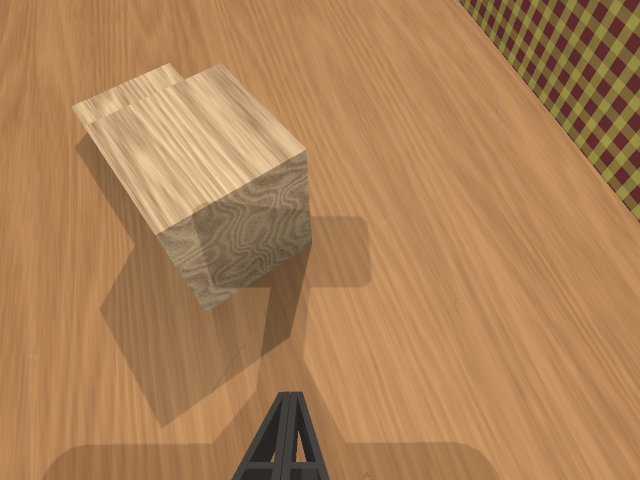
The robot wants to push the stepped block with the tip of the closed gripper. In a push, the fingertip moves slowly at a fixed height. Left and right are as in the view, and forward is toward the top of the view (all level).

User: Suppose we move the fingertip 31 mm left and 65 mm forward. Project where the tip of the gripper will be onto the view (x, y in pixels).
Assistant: [212, 217]

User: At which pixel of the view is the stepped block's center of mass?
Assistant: [195, 174]

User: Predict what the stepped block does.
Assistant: It slides along with almost no turn.

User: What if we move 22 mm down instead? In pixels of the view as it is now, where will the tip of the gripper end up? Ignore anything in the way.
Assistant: [296, 420]

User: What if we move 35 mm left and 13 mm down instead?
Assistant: [183, 416]

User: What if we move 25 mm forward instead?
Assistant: [294, 322]

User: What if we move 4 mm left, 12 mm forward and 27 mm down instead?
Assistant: [286, 385]

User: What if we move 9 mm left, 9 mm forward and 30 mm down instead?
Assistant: [272, 396]

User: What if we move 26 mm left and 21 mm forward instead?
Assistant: [209, 337]

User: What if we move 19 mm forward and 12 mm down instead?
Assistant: [295, 353]
